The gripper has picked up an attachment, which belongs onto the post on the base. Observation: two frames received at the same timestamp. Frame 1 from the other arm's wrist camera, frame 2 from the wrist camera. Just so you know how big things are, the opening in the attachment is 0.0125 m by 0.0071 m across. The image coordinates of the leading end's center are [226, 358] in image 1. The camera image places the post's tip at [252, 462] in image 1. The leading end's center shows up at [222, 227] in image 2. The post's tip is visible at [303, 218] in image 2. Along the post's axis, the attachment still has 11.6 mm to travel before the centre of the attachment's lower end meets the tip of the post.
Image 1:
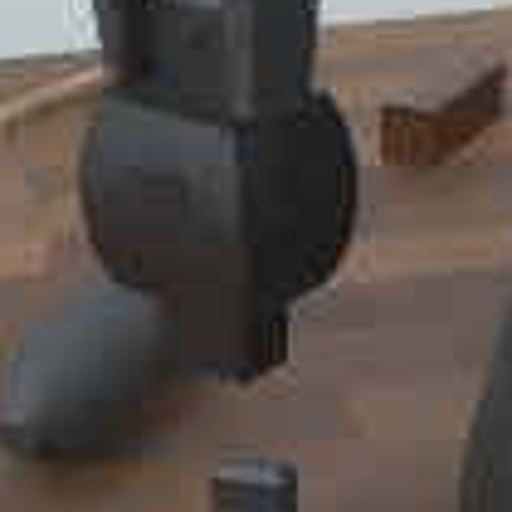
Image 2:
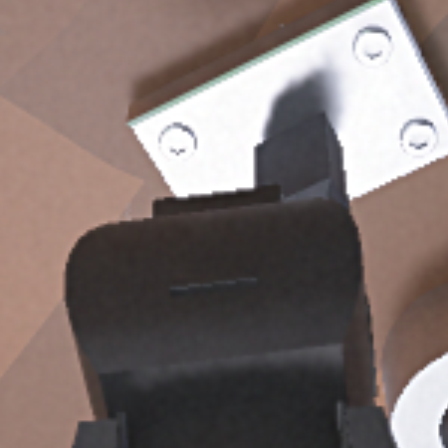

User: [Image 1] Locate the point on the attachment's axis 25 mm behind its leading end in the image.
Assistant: [218, 203]
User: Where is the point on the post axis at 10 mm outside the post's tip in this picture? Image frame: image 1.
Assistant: [248, 402]
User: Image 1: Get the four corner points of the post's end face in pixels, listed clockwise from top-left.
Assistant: [229, 454], [282, 460], [275, 470], [221, 463]
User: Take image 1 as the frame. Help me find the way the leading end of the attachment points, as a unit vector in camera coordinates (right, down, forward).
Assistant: [0.06, 0.83, 0.56]
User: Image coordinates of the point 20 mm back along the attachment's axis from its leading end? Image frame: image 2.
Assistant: [226, 317]
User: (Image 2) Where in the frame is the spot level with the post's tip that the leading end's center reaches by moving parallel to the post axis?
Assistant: [223, 183]
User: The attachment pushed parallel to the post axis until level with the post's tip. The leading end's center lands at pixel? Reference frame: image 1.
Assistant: [231, 427]
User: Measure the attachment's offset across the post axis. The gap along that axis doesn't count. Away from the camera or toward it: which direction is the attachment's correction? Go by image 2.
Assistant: Away from the camera.
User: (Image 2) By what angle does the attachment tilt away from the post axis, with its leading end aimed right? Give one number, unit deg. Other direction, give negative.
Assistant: -2
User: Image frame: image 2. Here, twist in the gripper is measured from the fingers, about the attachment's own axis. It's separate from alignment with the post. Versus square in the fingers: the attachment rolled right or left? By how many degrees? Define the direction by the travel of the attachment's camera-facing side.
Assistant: 5° left
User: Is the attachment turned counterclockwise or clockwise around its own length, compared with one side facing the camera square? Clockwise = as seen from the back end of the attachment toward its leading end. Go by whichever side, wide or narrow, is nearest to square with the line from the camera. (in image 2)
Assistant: Counterclockwise
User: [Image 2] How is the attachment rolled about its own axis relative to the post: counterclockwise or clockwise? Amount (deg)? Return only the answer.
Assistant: 21° clockwise
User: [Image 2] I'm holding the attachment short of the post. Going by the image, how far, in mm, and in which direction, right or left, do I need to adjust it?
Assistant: 10.5 mm, right
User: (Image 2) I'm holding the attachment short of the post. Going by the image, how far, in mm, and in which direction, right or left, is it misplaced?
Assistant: 10.5 mm, left
